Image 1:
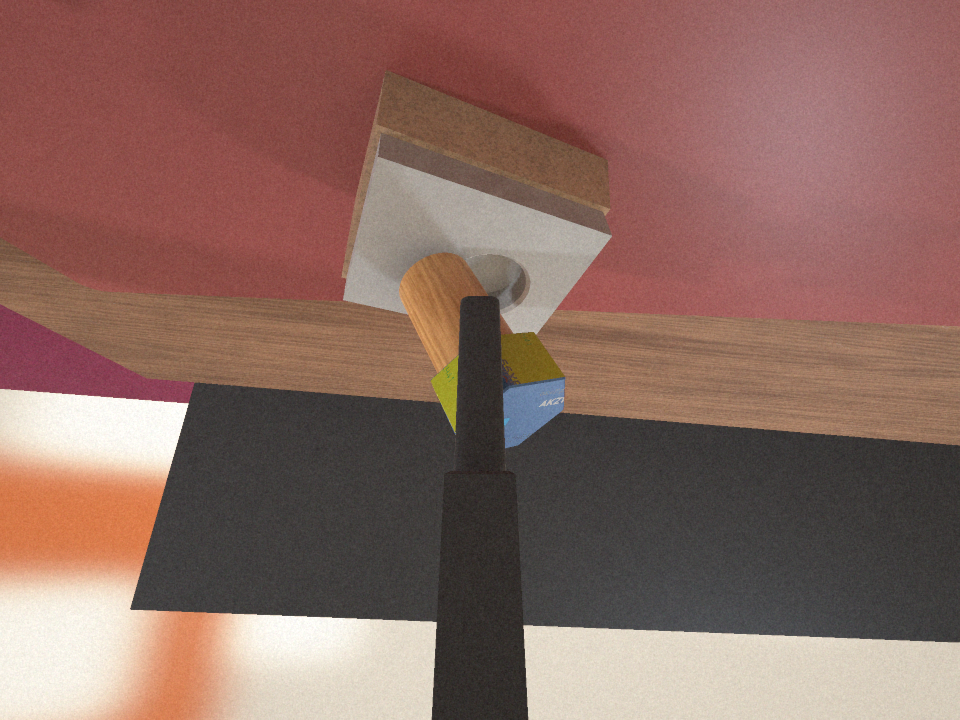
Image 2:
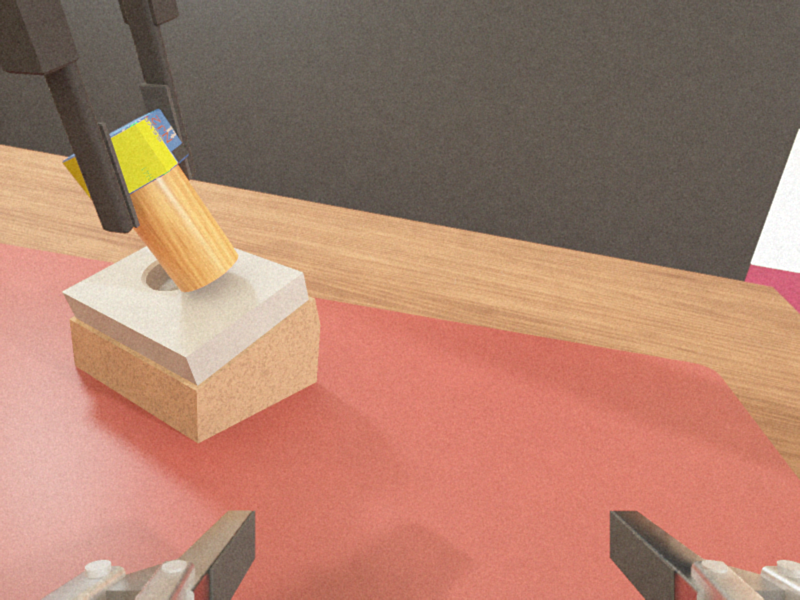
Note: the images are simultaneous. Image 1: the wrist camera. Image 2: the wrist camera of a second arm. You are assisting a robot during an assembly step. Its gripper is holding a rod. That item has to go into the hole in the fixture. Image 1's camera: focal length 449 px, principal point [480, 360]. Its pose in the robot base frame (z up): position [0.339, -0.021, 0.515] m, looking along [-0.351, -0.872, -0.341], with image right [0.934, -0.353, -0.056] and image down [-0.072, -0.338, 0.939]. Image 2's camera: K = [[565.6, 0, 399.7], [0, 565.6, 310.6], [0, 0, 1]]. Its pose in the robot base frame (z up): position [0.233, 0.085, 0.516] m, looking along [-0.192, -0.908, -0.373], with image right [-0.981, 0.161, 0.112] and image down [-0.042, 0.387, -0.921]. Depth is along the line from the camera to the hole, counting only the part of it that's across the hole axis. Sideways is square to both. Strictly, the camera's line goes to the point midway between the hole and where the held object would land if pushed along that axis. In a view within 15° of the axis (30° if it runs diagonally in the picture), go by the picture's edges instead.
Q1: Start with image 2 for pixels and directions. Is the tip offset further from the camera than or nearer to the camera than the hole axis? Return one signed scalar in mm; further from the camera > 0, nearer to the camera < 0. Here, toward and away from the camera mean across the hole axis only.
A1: -18.5
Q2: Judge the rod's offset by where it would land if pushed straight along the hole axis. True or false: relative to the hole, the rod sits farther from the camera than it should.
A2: False
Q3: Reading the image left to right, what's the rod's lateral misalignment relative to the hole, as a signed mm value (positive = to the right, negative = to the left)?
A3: +10.7 mm
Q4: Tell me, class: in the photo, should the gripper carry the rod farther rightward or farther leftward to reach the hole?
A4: It should carry it farther leftward.
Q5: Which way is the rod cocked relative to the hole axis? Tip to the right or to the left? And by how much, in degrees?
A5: right, 16°
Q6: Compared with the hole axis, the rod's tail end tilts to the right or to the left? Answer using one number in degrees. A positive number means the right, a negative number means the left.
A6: -16
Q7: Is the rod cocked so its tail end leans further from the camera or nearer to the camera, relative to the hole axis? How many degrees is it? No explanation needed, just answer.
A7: further, 14°
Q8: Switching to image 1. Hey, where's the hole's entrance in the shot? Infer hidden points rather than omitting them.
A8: [487, 287]
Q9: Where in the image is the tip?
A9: [435, 284]
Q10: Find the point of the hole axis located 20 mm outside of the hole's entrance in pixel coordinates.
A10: [491, 326]
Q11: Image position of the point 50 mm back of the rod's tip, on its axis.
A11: [495, 387]
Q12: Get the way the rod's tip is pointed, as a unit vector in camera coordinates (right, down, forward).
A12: [-0.42, -0.73, 0.54]
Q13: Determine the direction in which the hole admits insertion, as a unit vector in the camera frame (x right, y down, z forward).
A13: [-0.07, -0.80, 0.60]
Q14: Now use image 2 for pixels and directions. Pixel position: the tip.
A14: [209, 271]
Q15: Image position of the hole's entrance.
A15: [181, 269]
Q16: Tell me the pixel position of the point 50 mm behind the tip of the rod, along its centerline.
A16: [133, 165]
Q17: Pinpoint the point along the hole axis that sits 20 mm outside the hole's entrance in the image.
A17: [166, 229]
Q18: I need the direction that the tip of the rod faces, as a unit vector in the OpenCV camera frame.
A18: [0.42, 0.77, 0.48]
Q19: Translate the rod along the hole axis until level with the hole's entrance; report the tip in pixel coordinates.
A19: [212, 282]
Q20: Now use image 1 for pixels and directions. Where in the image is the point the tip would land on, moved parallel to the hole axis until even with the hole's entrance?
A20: [435, 274]
